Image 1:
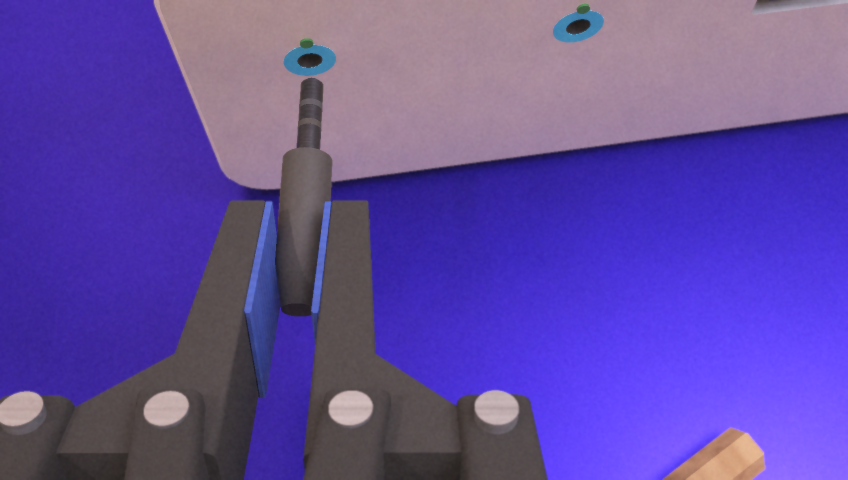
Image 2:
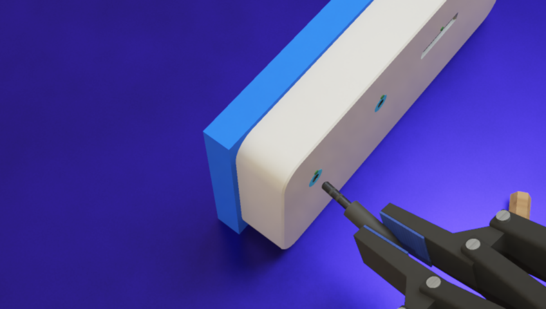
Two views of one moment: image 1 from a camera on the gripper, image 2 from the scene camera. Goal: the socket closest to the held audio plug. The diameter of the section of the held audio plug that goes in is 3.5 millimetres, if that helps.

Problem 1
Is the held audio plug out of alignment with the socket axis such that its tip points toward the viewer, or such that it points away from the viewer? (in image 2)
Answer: Away
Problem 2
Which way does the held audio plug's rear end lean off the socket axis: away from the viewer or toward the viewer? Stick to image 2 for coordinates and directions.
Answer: Toward
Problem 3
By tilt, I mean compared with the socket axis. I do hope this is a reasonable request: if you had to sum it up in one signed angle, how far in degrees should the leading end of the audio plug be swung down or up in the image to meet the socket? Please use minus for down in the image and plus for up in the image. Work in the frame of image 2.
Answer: -7°
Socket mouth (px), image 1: (309, 60)
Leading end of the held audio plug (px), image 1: (312, 82)
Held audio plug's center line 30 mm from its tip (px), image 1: (301, 258)
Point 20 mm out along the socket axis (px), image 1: (324, 173)
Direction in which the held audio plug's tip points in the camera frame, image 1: [0.00, -0.89, 0.45]
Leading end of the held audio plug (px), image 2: (324, 184)
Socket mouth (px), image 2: (315, 178)
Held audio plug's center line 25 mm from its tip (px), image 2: (372, 227)
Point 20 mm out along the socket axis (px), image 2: (358, 208)
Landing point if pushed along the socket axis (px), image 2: (315, 178)
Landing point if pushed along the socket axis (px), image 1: (309, 60)
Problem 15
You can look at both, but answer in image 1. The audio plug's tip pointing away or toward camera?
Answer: away
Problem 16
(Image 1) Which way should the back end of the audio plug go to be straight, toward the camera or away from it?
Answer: Away from the camera, by 3°.
